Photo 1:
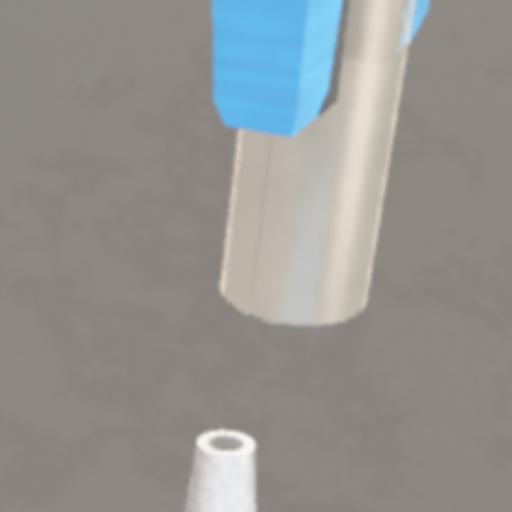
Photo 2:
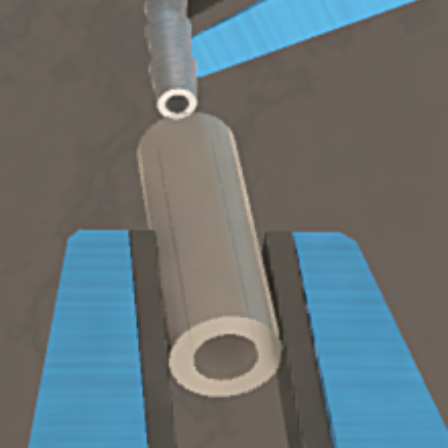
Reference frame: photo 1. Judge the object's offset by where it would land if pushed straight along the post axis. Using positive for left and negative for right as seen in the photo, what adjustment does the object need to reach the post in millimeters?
+3 mm
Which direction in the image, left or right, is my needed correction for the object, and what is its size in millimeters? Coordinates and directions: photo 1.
Left, 3 mm
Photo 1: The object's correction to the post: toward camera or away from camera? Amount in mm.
Away from camera, 1 mm.
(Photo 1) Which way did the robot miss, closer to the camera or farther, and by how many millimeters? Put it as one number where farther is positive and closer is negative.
-1 mm
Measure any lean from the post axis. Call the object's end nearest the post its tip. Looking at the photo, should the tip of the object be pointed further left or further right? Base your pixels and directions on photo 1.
It should be pointed further right.
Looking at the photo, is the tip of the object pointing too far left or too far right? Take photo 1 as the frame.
It's pointing too far left.
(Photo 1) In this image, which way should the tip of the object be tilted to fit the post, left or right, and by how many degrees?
Right, 2 degrees
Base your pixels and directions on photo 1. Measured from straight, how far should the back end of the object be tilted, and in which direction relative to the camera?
3°, away from the camera
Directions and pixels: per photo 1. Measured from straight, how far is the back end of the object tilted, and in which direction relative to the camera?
3°, toward the camera
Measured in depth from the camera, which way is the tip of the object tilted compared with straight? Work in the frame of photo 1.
Away from the camera
